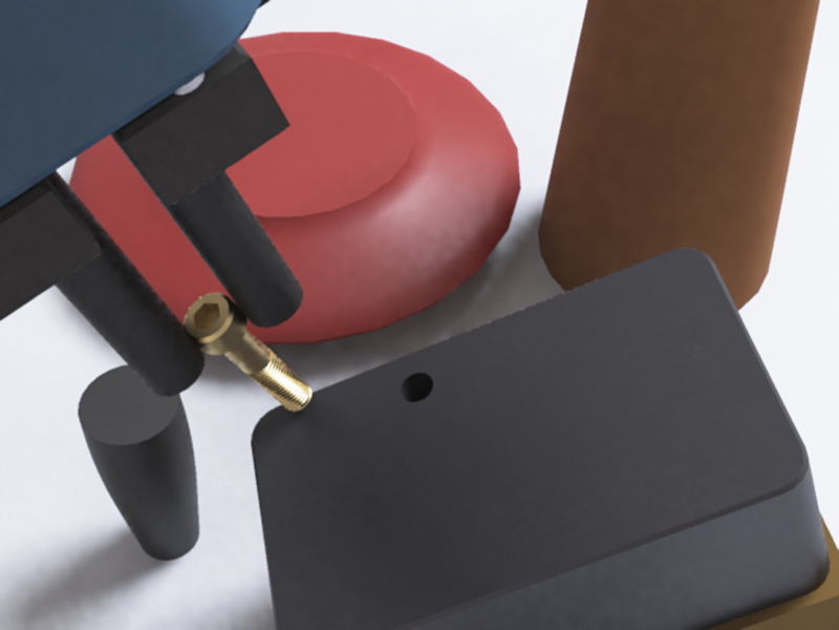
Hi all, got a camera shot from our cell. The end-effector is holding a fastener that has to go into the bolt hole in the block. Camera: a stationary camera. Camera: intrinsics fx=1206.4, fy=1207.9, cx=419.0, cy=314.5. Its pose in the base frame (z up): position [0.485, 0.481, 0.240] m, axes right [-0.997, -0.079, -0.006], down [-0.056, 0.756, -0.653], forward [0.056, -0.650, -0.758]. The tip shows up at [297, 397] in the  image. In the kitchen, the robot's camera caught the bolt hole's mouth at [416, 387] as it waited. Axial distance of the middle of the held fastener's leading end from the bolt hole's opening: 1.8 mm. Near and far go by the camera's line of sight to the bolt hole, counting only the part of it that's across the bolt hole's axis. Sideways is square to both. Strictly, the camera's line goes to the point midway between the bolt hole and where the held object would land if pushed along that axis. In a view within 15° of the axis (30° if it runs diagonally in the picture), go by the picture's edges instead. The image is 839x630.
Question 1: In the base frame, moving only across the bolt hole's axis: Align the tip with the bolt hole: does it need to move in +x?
no
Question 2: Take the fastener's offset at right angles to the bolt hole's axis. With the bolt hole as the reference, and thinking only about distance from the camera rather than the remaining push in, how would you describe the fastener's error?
Further from the camera than the target
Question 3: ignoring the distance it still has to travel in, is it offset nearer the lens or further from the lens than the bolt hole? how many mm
further from the lens, 13.5 mm
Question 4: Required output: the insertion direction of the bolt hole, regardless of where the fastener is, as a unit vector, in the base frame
[-0.33, -0.09, -0.94]
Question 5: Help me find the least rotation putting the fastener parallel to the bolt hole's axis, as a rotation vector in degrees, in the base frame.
[7, -1, -2]
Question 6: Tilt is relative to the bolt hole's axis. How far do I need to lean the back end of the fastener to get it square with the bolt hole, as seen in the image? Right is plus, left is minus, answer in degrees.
5.0°
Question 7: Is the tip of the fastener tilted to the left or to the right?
The tip is tilted to the right.
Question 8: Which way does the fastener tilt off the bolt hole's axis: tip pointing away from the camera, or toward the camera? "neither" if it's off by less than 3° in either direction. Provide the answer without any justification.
away
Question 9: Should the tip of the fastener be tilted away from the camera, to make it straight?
No
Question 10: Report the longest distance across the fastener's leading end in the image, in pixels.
31 px
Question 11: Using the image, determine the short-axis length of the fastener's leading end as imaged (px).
25 px
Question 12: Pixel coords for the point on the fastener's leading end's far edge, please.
[290, 386]
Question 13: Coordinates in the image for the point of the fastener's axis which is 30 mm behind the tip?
[217, 325]
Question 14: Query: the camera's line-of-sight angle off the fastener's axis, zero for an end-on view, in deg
36.5°
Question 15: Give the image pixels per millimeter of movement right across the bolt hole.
5.5
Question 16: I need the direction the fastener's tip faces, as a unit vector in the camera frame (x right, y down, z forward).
[0.36, 0.45, 0.82]
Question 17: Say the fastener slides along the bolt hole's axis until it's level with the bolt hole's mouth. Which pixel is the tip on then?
[301, 402]
